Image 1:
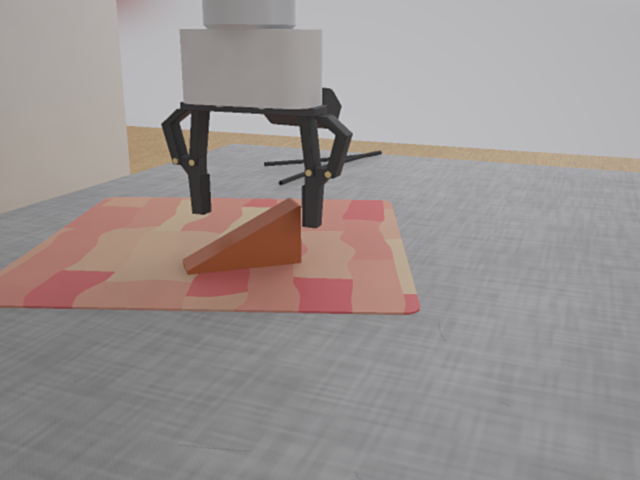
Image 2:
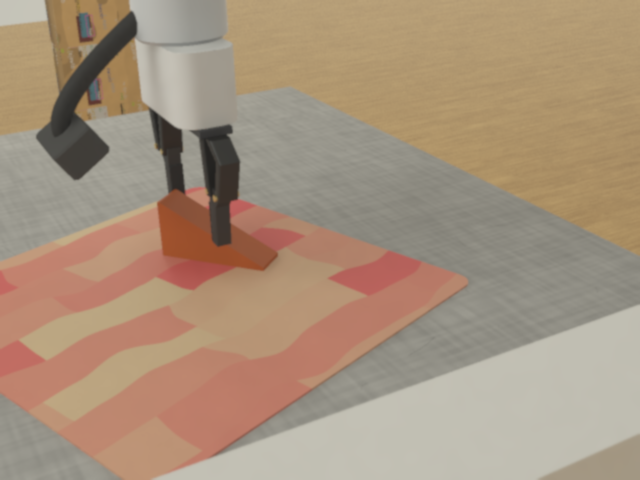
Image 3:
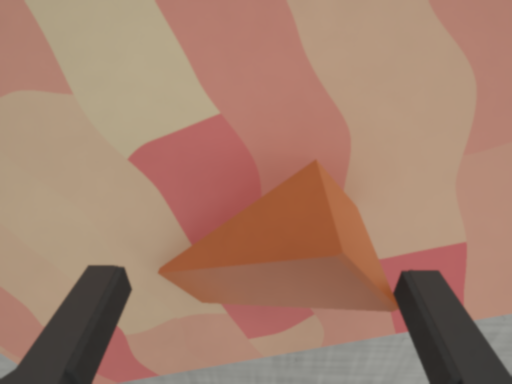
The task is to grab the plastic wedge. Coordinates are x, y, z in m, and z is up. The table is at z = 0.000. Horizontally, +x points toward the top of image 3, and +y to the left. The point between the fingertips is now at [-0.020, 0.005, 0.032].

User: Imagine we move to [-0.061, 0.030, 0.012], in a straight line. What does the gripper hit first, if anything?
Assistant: Nothing

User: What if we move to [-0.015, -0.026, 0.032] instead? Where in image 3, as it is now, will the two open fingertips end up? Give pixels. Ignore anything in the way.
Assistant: [223, 268] and [501, 273]

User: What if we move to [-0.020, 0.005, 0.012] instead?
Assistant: [146, 233] and [374, 236]

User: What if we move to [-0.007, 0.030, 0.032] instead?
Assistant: [32, 245] and [317, 249]

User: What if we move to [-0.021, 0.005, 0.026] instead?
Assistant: [137, 265] and [388, 269]
